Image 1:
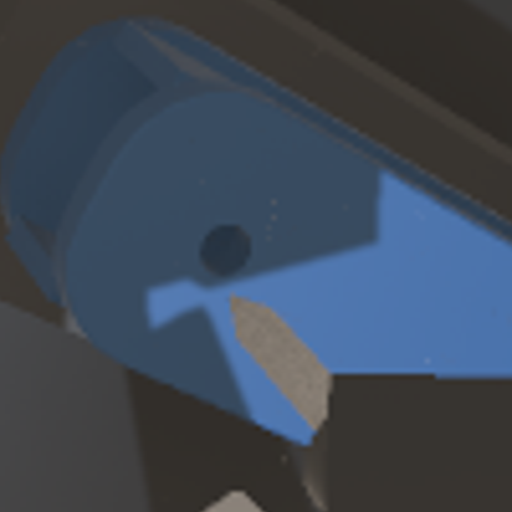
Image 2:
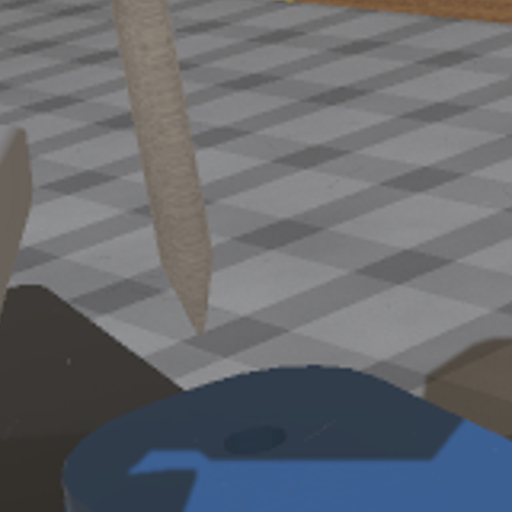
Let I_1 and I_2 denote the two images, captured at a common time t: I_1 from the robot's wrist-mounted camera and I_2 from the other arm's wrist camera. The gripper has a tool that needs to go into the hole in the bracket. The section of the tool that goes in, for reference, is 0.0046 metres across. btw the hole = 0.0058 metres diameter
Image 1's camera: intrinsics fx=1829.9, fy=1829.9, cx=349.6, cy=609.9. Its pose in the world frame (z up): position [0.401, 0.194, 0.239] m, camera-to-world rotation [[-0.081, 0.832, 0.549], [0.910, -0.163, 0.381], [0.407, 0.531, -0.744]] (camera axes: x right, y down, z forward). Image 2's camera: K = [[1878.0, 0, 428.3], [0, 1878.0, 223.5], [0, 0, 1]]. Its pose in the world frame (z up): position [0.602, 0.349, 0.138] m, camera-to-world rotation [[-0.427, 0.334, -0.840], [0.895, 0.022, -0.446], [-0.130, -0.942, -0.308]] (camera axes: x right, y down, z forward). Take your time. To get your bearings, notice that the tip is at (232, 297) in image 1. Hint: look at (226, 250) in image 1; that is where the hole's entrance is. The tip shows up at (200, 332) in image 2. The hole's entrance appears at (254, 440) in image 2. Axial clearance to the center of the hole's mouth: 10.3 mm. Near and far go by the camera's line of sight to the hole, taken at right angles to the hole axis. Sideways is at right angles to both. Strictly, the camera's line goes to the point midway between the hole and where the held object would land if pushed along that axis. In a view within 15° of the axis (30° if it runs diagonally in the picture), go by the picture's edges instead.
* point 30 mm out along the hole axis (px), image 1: (341, 374)
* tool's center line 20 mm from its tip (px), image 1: (310, 387)
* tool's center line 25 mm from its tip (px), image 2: (148, 54)
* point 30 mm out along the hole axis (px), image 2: (197, 112)
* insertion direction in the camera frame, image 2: [0.13, 0.94, 0.31]
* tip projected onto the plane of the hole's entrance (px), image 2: (220, 440)
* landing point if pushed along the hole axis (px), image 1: (196, 257)
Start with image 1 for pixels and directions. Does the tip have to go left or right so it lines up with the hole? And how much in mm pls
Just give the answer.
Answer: right, 3 mm
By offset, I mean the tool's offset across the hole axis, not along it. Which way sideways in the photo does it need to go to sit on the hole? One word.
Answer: right
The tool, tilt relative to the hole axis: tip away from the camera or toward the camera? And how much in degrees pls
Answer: toward, 1°
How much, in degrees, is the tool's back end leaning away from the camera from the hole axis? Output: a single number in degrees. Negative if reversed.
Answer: +1
